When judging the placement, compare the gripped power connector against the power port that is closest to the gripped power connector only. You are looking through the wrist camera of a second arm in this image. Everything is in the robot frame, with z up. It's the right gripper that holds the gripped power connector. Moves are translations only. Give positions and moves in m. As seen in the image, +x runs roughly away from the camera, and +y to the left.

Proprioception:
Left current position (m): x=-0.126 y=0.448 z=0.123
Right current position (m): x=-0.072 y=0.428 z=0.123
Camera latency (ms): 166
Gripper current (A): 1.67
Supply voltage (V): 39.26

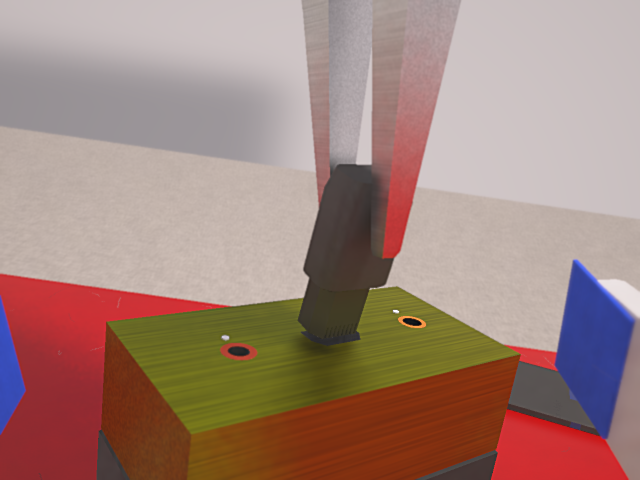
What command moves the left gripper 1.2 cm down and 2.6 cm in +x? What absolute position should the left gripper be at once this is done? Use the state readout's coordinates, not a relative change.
x=-0.100 y=0.448 z=0.111
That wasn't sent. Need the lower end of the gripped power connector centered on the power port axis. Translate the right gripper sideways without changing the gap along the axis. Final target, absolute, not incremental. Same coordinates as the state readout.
x=-0.074 y=0.427 z=0.123
